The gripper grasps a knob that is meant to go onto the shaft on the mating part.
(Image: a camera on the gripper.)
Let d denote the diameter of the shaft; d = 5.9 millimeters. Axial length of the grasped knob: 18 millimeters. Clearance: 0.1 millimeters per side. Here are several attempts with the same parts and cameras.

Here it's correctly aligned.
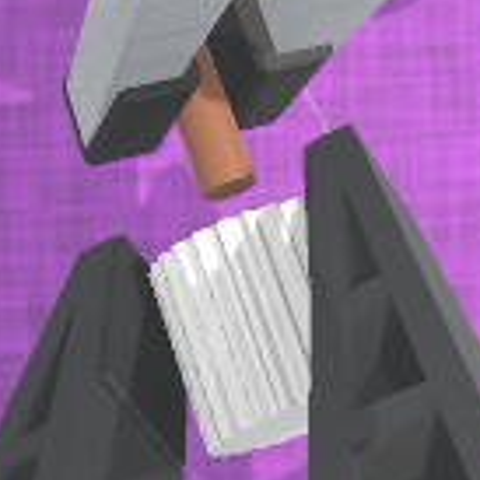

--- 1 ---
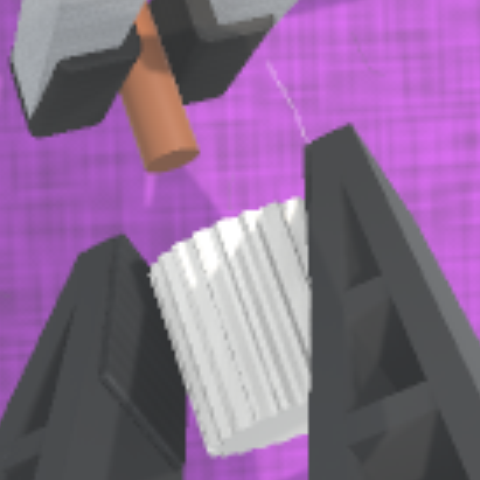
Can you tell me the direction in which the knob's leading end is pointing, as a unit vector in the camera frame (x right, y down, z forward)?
[-0.33, -0.85, 0.41]

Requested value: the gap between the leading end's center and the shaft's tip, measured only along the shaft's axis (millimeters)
10

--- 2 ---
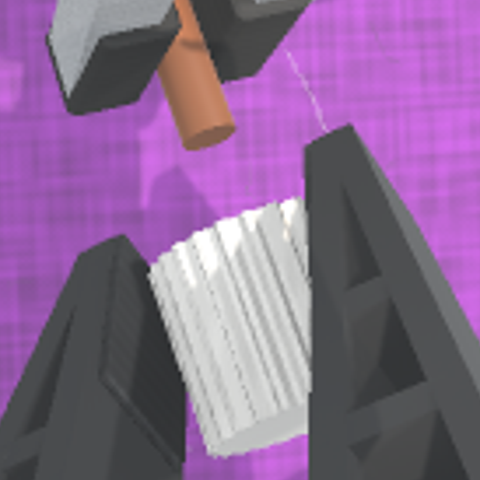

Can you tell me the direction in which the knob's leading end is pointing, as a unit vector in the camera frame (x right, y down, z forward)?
[-0.33, -0.85, 0.41]

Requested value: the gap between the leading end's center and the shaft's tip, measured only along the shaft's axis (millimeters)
11

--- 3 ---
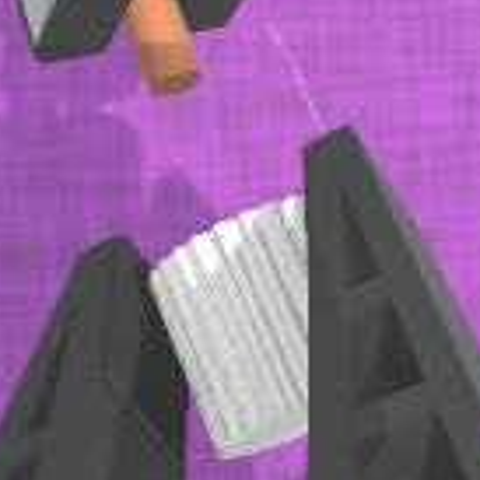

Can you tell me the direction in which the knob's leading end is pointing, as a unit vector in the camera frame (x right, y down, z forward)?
[-0.39, -0.83, 0.40]

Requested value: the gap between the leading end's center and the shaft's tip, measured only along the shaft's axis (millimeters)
17

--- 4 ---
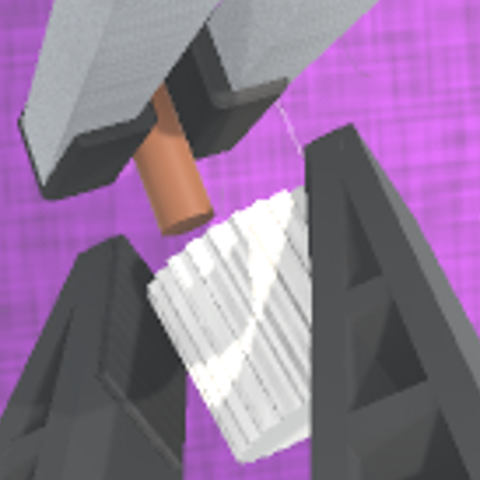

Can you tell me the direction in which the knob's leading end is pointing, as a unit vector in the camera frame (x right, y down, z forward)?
[-0.49, -0.77, 0.40]

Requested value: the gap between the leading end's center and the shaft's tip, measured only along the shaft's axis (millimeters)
4
